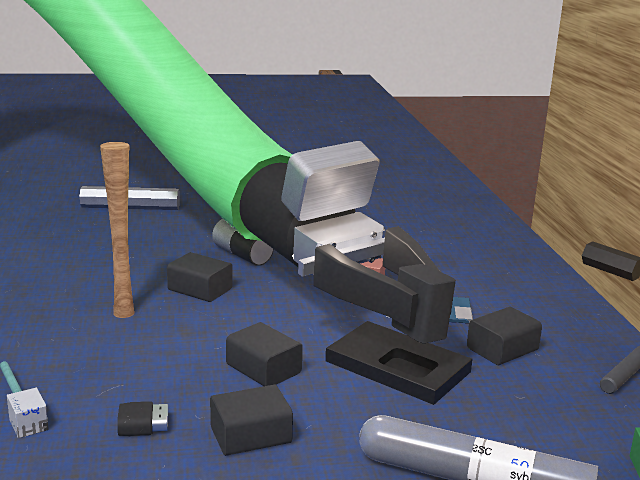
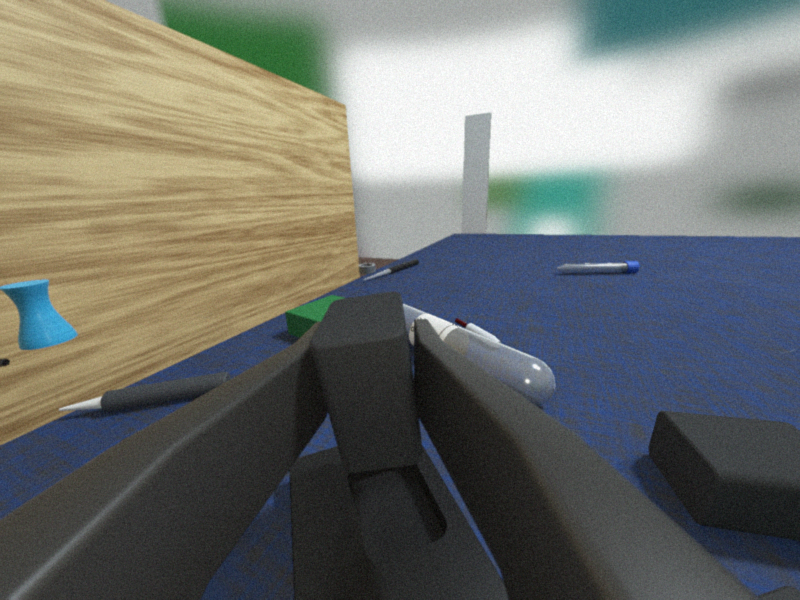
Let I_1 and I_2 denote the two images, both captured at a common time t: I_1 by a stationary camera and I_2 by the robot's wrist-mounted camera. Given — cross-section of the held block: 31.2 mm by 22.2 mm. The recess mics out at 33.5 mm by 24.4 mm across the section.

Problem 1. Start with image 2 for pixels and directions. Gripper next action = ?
Tilt the held block's back end 6° right, pivoting on its bottom. Roll it 19° counterclockwise, as seen from its back end. Shift the held block 1.4 mm right and 4.9 mm towards the camera. Then push it straight in.
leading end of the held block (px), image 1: (418, 331)
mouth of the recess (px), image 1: (408, 362)
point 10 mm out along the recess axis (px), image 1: (409, 348)
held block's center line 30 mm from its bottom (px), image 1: (425, 286)
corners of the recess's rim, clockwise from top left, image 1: (375, 361), (395, 346), (441, 363), (421, 379)
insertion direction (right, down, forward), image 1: [-0.04, 0.92, 0.38]
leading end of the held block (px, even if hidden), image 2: (384, 426)
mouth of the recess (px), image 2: (393, 497)
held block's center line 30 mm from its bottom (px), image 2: (367, 341)
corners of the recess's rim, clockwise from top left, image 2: (345, 469), (408, 448), (453, 533), (370, 570)
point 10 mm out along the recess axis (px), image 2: (391, 473)
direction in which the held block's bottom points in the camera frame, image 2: [0.14, 0.93, 0.35]
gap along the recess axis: 23.7 mm
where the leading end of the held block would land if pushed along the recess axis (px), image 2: (387, 484)
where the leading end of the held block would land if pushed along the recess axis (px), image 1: (415, 365)
